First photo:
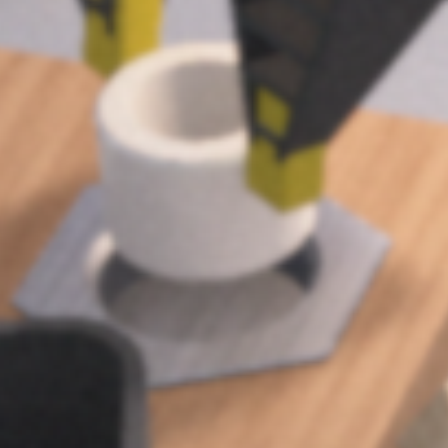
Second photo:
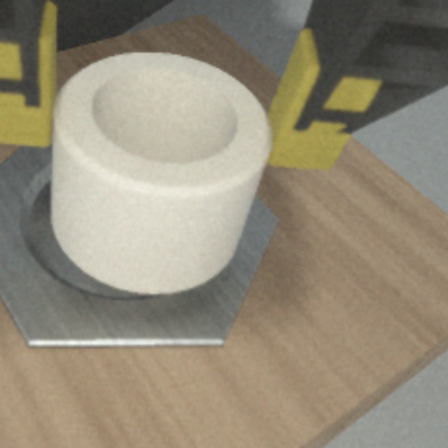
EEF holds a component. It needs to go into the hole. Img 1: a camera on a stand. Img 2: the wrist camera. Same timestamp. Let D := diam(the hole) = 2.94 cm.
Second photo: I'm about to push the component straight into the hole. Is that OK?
No. Move the component 4 mm left and 4 mm away from the camera. Then push it straight in.

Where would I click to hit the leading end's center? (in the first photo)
(211, 215)

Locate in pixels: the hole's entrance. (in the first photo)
(203, 267)

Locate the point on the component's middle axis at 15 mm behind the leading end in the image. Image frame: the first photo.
(203, 129)

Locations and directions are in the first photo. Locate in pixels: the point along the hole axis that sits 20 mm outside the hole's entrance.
(194, 153)

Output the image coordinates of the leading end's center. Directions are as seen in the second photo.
(147, 213)

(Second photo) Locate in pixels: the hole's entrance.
(122, 213)

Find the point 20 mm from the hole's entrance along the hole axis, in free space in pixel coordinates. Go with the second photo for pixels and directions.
(134, 119)

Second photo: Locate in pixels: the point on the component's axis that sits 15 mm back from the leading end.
(160, 140)

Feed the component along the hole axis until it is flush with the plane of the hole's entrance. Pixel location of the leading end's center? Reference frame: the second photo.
(143, 234)

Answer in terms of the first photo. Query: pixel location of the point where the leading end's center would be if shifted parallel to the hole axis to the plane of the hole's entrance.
(213, 244)
